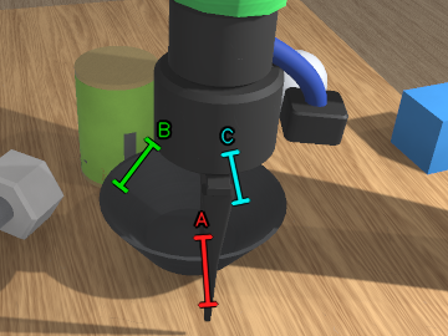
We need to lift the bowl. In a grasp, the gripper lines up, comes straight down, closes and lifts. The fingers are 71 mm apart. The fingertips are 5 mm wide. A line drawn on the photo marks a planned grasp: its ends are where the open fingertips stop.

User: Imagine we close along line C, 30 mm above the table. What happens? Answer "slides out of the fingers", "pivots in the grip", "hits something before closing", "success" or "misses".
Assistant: pivots in the grip
